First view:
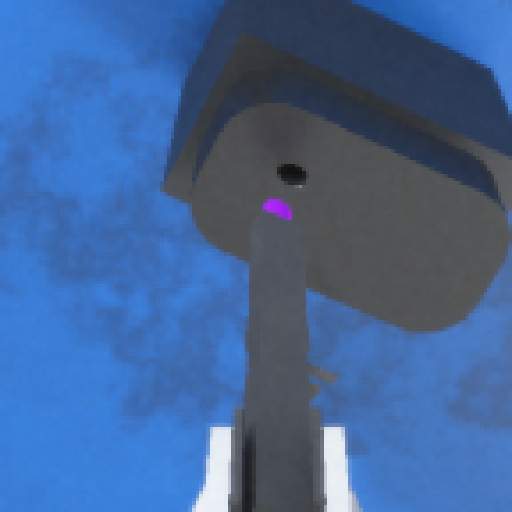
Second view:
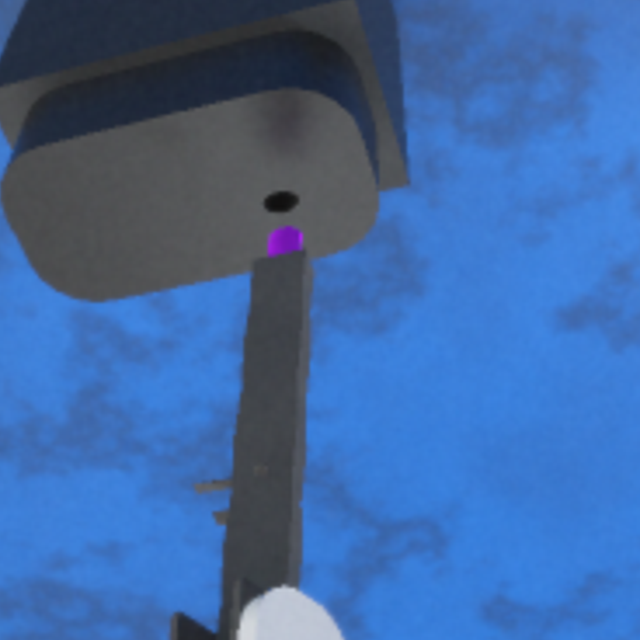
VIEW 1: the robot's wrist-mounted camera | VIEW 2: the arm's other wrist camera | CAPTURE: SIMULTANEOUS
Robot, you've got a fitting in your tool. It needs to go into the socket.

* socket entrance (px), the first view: (292, 174)
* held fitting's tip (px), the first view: (277, 208)
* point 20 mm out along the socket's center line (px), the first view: (292, 227)
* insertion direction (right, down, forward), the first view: [0.01, -0.35, 0.94]
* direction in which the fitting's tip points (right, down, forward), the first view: [0.00, -0.35, 0.94]
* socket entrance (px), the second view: (281, 202)
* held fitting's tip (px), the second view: (285, 235)
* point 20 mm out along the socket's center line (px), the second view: (274, 289)
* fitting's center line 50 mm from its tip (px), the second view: (265, 513)
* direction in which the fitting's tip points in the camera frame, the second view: [0.03, -0.58, 0.82]
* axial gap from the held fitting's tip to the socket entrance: 11.2 mm
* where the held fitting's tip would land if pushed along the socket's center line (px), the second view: (288, 188)
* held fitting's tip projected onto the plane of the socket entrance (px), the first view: (277, 180)

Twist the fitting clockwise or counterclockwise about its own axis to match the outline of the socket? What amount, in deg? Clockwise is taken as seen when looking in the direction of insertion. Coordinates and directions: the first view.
Hard to tell from this view: somewhere between 7° clockwise and 21° counterclockwise. I'd look again from closer, or from another side.

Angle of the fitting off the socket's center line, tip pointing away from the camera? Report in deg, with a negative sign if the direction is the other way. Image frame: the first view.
0

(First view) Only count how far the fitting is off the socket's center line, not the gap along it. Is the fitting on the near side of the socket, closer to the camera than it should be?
No

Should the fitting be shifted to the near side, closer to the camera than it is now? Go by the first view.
Yes

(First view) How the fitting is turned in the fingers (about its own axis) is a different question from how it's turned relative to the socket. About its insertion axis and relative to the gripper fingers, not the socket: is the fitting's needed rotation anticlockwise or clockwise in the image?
anticlockwise

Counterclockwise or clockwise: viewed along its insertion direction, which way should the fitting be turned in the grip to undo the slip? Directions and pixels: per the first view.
It should be turned counterclockwise in the grip.

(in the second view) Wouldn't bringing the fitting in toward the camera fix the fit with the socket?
No

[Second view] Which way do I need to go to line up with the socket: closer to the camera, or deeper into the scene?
Deeper into the scene.
